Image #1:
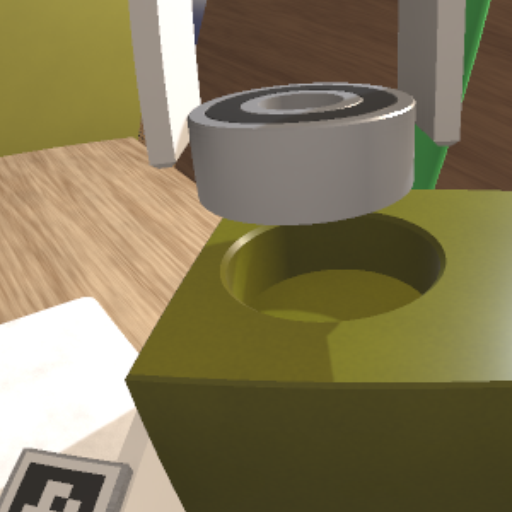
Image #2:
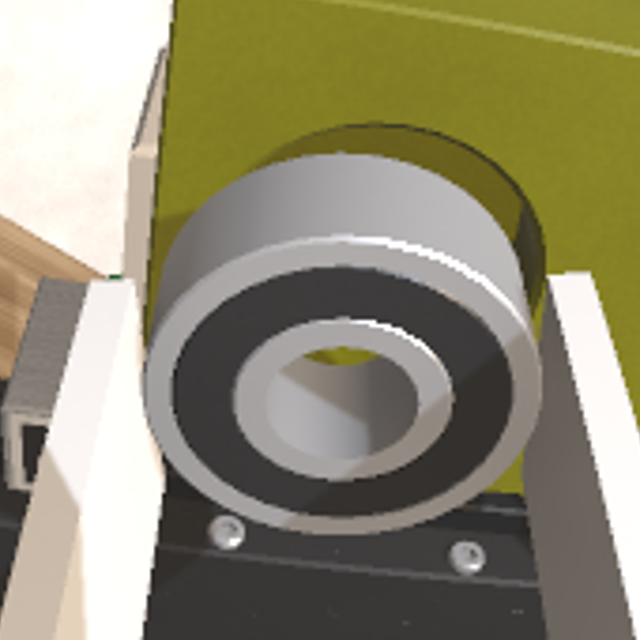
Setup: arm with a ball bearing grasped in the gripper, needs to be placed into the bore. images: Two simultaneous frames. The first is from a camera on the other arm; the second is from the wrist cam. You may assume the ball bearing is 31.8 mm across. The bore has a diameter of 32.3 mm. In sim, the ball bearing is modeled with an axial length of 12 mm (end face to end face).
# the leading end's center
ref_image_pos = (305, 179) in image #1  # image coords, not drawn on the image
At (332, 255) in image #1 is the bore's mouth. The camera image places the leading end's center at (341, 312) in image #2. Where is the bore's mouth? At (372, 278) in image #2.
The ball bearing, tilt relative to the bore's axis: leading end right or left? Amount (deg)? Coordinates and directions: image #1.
0°
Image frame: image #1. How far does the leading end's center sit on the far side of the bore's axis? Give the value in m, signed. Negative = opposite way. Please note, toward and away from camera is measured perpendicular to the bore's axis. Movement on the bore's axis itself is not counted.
0.0041
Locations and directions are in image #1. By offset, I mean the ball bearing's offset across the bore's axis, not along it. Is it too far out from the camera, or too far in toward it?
Too far out from the camera, 4.1 mm.
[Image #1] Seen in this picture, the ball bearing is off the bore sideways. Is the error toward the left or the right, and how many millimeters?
Toward the left, 3.3 mm
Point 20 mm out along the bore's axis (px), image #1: (325, 123)
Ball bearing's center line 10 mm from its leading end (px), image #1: (301, 113)
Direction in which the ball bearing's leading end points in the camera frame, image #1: [0.00, 0.85, 0.53]
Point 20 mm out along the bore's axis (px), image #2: (379, 421)
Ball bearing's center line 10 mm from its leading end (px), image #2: (342, 390)
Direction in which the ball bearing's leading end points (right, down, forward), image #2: [0.01, -0.60, 0.80]
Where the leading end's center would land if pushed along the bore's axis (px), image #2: (340, 242)
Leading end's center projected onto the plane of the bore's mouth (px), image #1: (310, 244)
